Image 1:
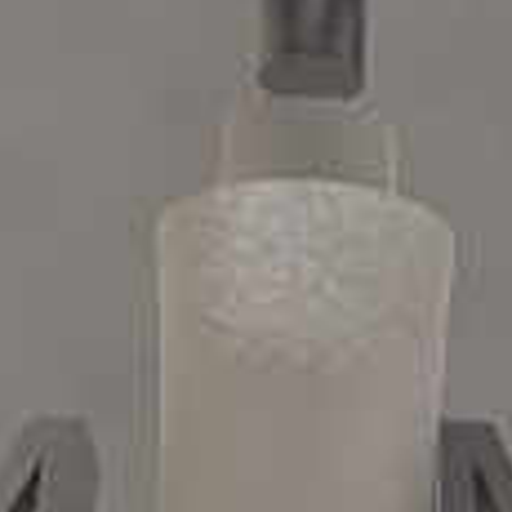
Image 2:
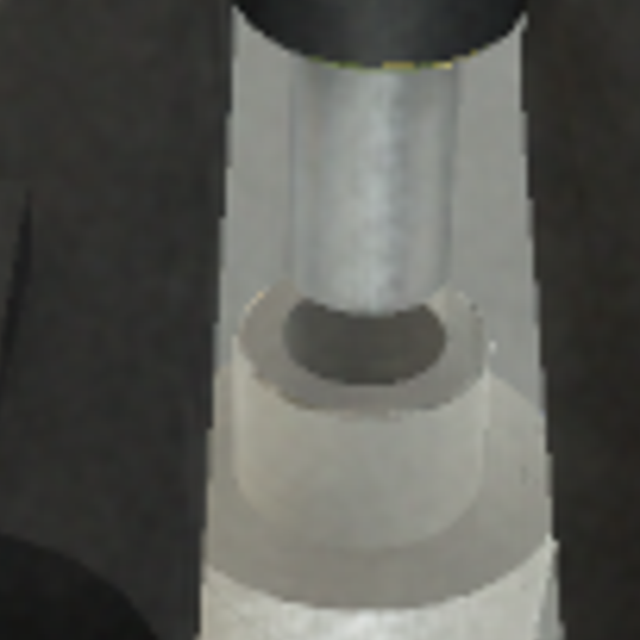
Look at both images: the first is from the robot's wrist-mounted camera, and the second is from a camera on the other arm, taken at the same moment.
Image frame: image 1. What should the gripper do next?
It's lined up and straight, so slide it straight on.
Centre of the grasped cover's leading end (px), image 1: (310, 133)
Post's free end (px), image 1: (311, 80)
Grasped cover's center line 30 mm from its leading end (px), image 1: (299, 472)
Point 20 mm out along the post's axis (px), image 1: (305, 298)
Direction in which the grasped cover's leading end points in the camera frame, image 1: [0.01, -0.97, 0.26]
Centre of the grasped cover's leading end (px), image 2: (364, 334)
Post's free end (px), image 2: (367, 265)
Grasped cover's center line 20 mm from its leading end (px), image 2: (352, 589)
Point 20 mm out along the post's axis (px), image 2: (355, 528)
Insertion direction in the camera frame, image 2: [0.03, -0.86, -0.50]
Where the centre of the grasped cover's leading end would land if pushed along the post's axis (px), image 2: (367, 265)
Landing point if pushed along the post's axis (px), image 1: (311, 80)
